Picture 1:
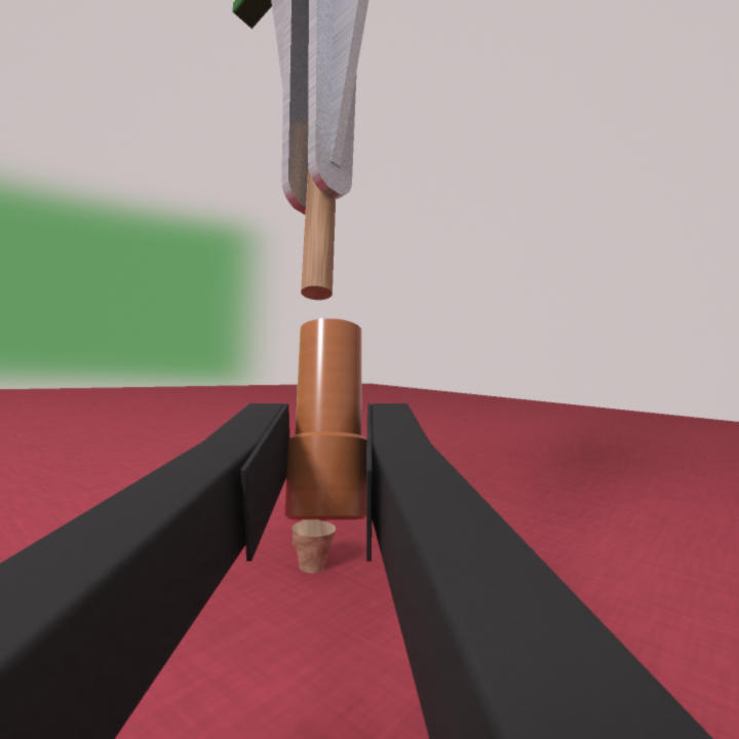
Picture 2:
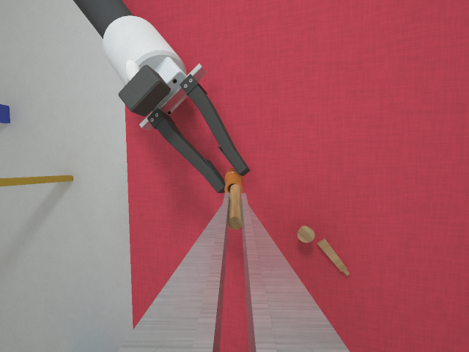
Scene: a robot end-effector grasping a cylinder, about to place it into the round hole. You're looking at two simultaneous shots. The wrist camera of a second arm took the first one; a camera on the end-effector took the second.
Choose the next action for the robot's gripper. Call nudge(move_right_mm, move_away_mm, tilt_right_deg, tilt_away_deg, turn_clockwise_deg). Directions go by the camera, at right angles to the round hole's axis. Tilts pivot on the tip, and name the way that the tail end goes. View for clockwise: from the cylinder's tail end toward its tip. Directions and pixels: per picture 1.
nudge(3.9, 1.4, -1, -1, 0)
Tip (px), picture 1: [316, 293]
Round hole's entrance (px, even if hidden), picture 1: [331, 330]
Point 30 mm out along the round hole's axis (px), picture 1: [333, 227]
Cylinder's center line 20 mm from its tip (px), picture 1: [319, 225]
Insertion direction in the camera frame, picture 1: [0.00, 0.96, -0.29]
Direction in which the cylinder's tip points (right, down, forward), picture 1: [-0.01, 0.95, -0.30]
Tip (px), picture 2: [235, 188]
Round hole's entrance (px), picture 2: [233, 189]
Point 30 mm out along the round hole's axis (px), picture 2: [233, 203]
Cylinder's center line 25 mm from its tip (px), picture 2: [235, 200]
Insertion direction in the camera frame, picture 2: [0.01, -0.26, 0.96]
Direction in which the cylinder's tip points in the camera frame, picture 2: [0.01, -0.28, 0.96]
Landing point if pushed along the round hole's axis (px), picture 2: [235, 185]
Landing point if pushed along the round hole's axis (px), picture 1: [315, 327]

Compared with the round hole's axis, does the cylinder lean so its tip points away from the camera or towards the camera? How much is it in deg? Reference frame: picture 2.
1° towards
